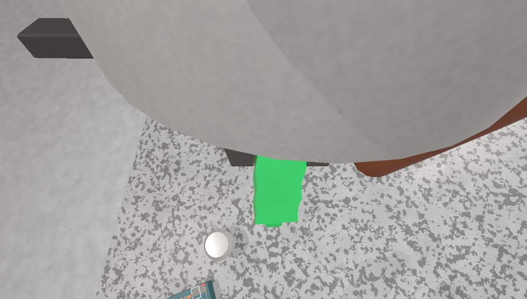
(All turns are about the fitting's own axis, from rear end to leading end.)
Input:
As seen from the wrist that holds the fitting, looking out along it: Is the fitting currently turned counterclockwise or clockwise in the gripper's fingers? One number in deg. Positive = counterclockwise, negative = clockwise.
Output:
+5
